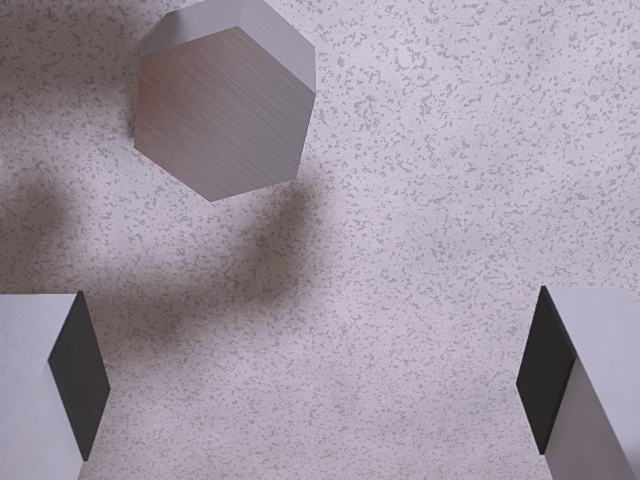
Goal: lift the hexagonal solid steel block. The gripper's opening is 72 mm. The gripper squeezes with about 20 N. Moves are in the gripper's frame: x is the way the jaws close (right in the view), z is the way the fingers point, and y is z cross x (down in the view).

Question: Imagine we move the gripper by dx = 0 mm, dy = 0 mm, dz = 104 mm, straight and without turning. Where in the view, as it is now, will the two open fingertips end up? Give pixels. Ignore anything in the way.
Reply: [190, 93] and [431, 92]

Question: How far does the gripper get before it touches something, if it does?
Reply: All the way

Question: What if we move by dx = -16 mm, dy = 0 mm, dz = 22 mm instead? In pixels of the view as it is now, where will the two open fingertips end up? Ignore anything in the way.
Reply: [45, 263] and [415, 259]

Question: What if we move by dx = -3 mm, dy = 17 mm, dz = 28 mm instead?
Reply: [132, 306] and [461, 303]

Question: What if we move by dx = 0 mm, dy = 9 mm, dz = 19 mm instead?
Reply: [132, 303] and [492, 299]

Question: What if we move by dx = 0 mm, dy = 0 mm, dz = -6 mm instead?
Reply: [88, 367] and [536, 362]
